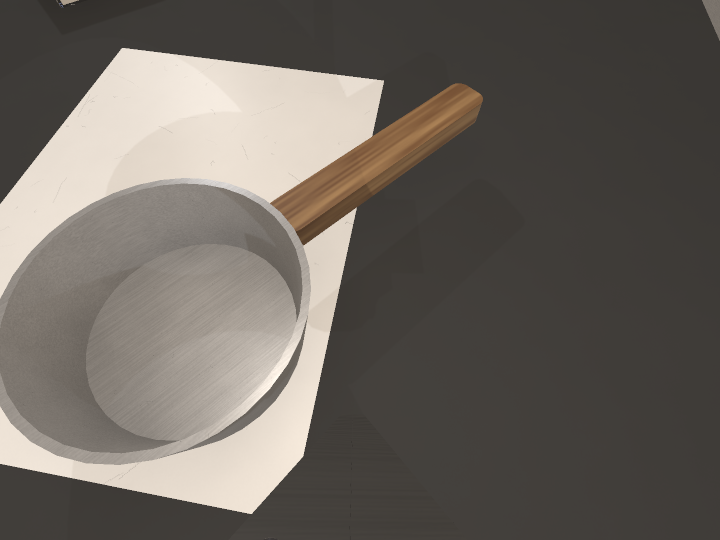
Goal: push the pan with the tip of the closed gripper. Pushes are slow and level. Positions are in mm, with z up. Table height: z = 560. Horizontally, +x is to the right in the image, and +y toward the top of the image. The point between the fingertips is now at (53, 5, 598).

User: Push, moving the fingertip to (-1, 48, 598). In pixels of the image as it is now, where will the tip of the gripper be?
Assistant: (222, 318)

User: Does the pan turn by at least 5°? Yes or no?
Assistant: No
